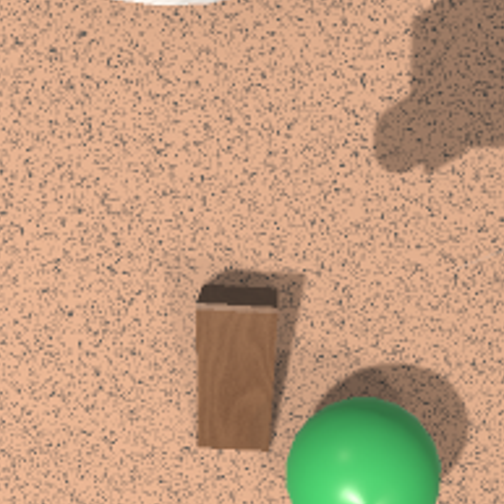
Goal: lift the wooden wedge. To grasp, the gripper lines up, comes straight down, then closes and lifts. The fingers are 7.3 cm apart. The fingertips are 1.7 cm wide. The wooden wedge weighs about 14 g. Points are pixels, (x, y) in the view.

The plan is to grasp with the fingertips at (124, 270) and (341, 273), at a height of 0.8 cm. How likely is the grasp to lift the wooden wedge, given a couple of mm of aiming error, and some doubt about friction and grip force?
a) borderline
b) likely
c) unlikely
a
